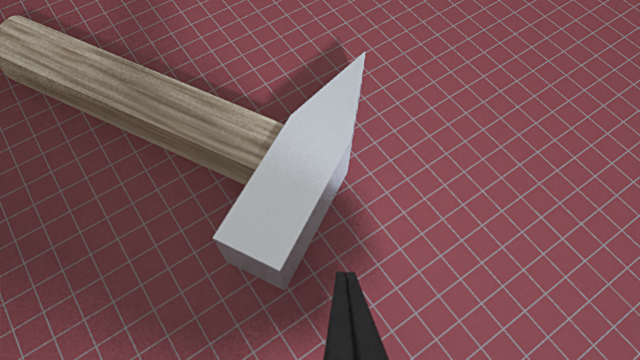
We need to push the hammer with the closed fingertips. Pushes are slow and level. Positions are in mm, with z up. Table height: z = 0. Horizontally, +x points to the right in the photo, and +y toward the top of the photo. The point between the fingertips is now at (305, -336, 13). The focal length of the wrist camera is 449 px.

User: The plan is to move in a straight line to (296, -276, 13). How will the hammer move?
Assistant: It slides, and turns counterclockwise by about 10° (seen from above).
